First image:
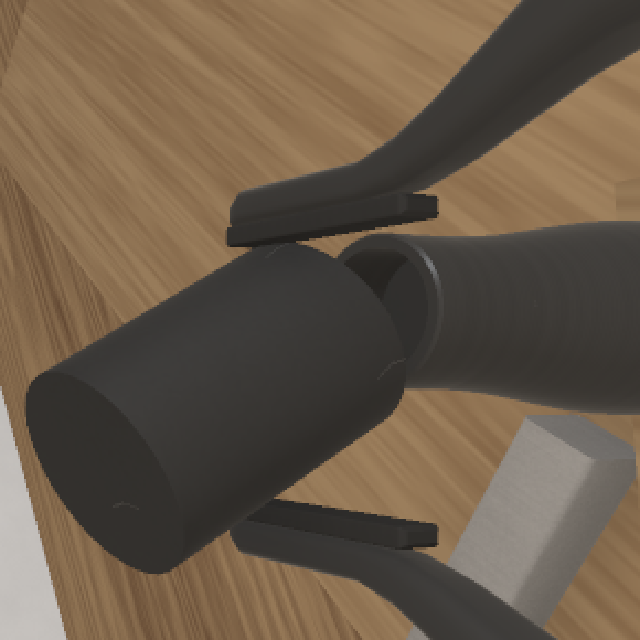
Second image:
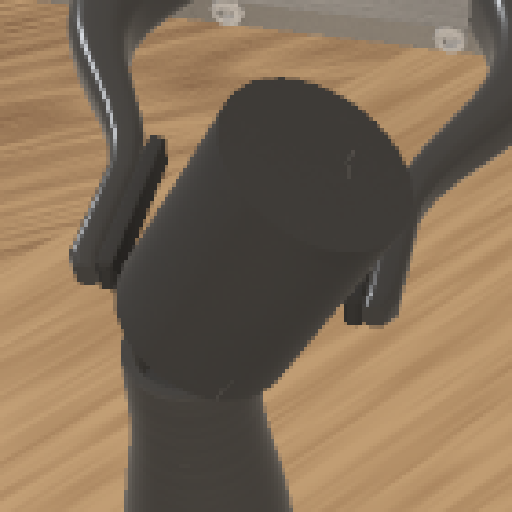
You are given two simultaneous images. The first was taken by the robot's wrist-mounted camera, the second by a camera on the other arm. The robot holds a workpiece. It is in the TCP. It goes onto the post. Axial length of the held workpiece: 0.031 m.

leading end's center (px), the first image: x=311, y=336
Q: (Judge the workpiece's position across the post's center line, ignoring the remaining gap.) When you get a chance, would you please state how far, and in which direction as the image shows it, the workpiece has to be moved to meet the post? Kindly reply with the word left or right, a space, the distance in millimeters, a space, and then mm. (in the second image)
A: left 2.2 mm
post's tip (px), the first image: x=372, y=311
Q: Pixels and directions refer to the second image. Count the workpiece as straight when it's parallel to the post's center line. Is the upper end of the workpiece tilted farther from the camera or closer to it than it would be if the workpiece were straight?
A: closer
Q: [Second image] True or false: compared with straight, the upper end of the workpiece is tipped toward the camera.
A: True
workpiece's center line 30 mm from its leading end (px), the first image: x=107, y=468
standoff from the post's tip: 7.3 mm
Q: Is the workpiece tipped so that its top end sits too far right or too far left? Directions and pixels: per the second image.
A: right
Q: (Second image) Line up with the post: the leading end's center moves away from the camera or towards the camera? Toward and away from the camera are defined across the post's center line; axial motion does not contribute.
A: away
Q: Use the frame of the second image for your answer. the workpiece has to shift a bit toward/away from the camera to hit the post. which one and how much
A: away, 2.3 mm
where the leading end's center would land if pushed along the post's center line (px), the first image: x=362, y=337
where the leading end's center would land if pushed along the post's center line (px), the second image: x=208, y=357
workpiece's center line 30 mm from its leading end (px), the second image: x=313, y=168
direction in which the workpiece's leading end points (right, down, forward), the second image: [-0.45, 0.53, 0.72]
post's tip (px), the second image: x=189, y=345
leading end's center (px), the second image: x=204, y=318
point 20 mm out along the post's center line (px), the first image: x=226, y=307
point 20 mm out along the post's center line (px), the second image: x=176, y=232
